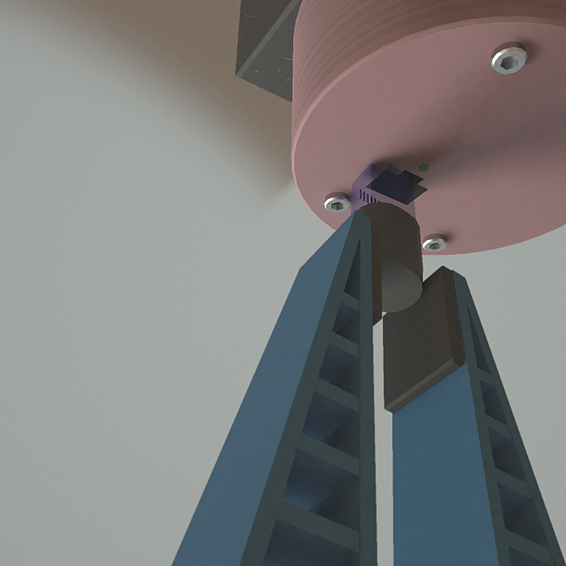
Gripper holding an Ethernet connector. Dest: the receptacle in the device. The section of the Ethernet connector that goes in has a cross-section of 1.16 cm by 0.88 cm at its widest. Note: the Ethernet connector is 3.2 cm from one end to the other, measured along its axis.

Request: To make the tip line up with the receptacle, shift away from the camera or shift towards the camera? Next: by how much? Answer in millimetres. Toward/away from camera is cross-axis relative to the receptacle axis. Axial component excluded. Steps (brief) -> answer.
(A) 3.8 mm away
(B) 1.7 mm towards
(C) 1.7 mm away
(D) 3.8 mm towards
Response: Tip at (382, 186), receptacle at (396, 188)
Gap along the axis ≈ 2.0 mm
Pushed straight in, it lands at (382, 178)
Its miss has a component of 10.8 px towards the camera
Scale that way ≈ 2.82 px/mm
Offset = 10.8 / 2.82 = 3.8 mm
So: A

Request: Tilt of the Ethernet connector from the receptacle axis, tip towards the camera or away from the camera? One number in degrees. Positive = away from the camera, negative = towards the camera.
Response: 18

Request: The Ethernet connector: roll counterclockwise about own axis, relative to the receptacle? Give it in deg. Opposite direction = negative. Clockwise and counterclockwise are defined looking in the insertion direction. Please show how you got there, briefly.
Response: Across its tip, its midline runs from (361, 172) to (403, 199)
Matched to the receptacle, that would run from (361, 172) to (403, 199)
So it's rolled about 0°
So: 0

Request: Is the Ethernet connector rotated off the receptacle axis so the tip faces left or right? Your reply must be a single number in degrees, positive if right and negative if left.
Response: 1
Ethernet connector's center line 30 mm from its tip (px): (384, 279)
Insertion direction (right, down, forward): [0.02, -0.87, 0.50]
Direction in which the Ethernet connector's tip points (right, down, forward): [0.10, -0.68, 0.73]
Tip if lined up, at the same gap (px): (397, 195)
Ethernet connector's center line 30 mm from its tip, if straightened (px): (391, 309)
